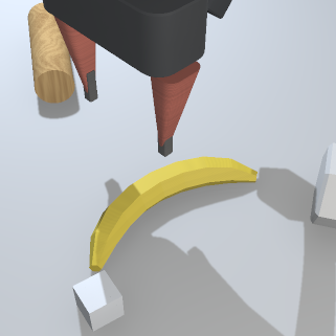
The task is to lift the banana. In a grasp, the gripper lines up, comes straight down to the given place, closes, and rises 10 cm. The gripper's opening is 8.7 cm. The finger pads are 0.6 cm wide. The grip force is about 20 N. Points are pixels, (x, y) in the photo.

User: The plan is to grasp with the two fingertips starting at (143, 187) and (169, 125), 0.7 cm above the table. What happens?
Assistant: A finger hits the banana on the way in.
